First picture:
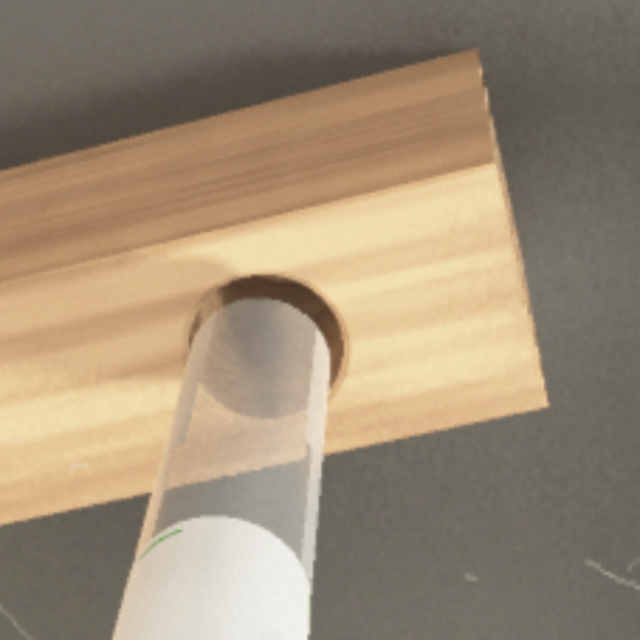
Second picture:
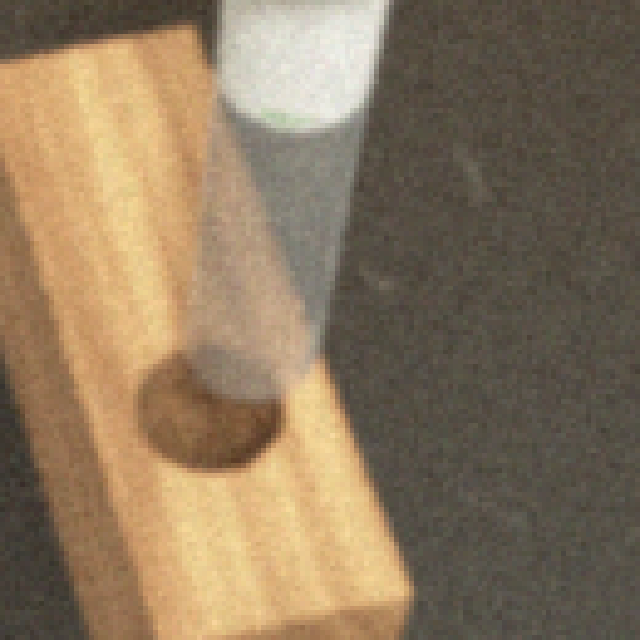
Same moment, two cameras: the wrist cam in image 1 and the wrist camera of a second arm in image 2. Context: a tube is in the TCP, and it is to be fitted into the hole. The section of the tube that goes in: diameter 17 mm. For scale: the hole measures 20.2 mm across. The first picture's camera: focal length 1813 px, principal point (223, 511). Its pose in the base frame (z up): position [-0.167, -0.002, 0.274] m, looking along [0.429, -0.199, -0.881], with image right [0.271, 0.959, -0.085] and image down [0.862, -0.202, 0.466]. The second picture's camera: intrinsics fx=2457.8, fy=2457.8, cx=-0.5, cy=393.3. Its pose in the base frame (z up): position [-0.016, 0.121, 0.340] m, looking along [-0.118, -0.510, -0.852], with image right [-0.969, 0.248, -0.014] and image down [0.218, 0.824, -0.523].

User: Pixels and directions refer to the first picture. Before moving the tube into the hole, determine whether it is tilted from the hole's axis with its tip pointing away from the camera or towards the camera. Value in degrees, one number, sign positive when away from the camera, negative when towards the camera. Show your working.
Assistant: Tip at (259, 361)
50 mm back along its center line: (225, 561)
If it were straight, that would be at (225, 565)
The difference has a component of 4.3 px towards the camera
At about 9.0 px/mm, that's 4.3 / 9.0 = 0.5 mm
Its tail end leans asin(0.5 / 50) = 1° that way, so its tip points away from the camera
Answer: +1

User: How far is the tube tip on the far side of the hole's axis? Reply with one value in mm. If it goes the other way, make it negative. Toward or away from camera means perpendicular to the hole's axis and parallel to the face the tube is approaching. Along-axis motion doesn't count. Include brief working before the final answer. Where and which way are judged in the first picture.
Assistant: The first picture: tip at (259, 361), hole at (265, 350)
The second picture: tip at (250, 348), hole at (209, 403)
Let g be the gap along the axis, d the offset away from the first picture's camera, and s the offset to the right in the first picture
s ≈ -0.5 mm
In the first picture it looks 1.4 mm out along the axis: 0.39 g + 0.92 d = 1.4
In the second picture it looks 7.7 mm out along the axis: 0.52 g + 0.02 d - 0.85 s = 7.7
Solving: g = 14.2 mm, d = -4.5 mm
Answer: -4.5
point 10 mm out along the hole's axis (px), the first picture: (260, 382)
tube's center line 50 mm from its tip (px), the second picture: (287, 108)
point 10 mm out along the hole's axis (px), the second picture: (214, 364)
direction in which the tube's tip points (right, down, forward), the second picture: [0.00, 0.52, 0.85]
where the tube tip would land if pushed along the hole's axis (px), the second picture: (243, 405)
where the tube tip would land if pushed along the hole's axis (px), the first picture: (267, 318)
